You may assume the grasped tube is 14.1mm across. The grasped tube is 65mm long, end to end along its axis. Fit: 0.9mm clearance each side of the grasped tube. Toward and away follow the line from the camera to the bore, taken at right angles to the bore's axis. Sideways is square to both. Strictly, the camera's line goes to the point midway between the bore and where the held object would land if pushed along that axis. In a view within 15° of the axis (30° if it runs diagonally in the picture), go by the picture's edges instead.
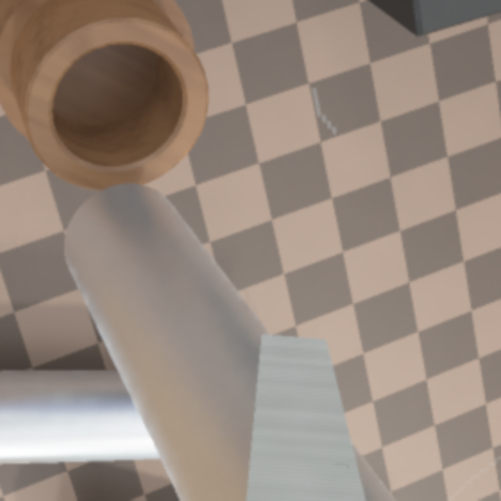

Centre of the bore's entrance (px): [119, 107]
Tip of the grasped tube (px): [123, 239]
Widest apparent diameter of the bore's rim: 134 px
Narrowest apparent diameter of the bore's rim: 119 px
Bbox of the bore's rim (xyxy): [53, 45, 183, 168]
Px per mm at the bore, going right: 8.5
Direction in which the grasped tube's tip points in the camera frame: [-0.37, -0.23, 0.90]
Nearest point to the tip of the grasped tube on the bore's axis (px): [130, 127]
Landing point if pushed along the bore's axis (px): [113, 216]

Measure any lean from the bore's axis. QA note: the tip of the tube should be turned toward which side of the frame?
Right

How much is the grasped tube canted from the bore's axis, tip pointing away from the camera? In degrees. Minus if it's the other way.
2.7

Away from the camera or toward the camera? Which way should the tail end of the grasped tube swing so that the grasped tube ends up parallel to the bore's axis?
Away

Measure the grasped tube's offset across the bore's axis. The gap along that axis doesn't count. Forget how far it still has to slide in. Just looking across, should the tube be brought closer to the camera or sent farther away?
closer
